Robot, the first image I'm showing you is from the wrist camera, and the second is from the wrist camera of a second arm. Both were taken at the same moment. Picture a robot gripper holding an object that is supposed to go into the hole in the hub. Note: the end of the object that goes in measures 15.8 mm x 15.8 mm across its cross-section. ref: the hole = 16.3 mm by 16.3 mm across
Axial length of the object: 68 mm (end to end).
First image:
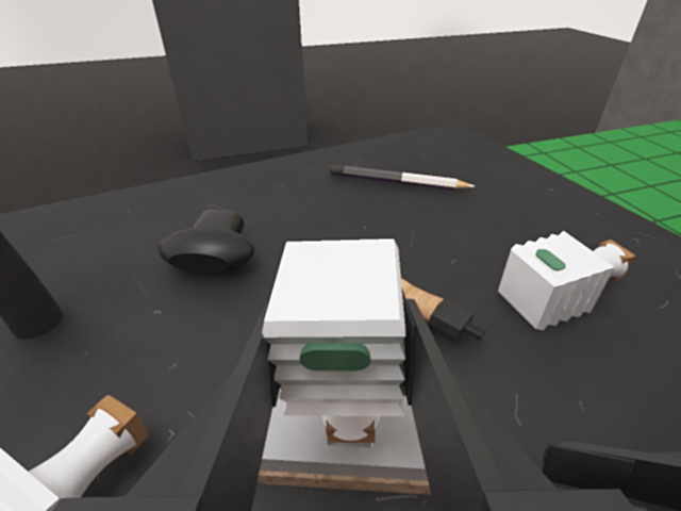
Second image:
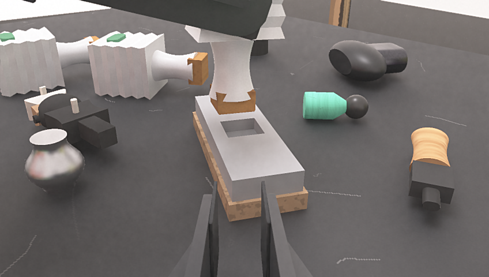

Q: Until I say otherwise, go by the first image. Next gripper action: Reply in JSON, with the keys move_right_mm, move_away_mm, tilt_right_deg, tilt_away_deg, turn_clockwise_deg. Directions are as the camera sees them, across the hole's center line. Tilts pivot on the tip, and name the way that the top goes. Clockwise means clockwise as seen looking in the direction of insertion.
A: {"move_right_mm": -0.8, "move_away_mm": 4.5, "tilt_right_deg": 4, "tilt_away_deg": -1, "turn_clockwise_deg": 0}

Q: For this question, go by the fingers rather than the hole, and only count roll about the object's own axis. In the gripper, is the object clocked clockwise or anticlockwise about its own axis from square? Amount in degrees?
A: clockwise, 3.8 degrees

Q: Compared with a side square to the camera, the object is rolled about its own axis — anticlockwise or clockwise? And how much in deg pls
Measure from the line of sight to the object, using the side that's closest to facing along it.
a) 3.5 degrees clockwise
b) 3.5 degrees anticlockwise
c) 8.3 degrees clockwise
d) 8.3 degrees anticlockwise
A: c
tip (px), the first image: [352, 421]
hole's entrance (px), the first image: [350, 424]
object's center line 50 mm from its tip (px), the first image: [341, 323]
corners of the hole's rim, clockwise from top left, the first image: [330, 403], [372, 406], [371, 447], [326, 445]
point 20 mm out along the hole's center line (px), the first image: [350, 394]
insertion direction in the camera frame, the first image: [0.00, 0.79, 0.61]
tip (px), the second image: [232, 107]
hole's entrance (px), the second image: [241, 127]
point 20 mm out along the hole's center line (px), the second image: [242, 84]
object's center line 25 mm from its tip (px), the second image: [231, 48]
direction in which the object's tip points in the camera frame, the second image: [0.00, 0.92, 0.40]
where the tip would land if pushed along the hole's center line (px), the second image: [232, 129]
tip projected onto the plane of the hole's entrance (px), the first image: [352, 436]
